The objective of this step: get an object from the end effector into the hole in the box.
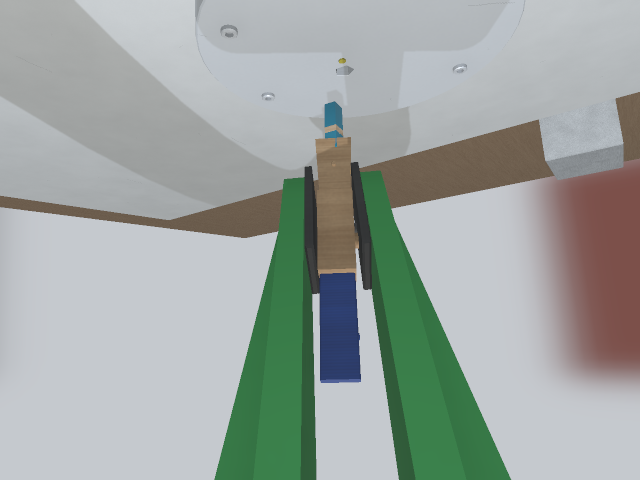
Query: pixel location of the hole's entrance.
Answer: [344, 71]

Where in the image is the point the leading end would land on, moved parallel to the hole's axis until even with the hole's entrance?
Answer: [329, 71]

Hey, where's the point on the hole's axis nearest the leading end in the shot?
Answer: [347, 107]

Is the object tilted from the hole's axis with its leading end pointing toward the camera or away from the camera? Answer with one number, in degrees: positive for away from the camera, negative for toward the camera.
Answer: 21

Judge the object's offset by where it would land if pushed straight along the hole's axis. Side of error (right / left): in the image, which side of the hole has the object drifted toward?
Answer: Left

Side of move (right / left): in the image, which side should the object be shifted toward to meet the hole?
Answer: Right

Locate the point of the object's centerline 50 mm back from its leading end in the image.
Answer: [337, 267]

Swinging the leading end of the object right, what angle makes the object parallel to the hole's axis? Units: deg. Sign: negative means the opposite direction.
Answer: -1

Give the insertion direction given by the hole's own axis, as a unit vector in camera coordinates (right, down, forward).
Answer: [-0.07, -0.99, 0.15]

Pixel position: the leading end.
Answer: [332, 108]

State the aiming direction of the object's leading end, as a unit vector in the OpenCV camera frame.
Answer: [-0.01, -0.87, 0.50]
